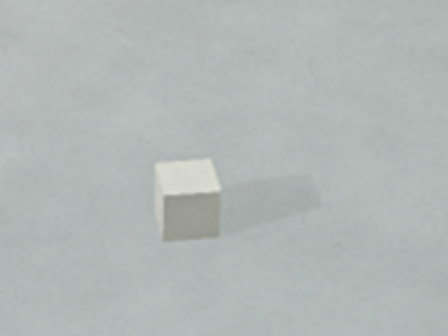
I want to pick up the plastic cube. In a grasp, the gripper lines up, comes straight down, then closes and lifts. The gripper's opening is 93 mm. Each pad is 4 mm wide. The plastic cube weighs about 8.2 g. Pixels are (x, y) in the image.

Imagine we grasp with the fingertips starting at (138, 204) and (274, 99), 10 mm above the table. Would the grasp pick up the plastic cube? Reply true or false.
false
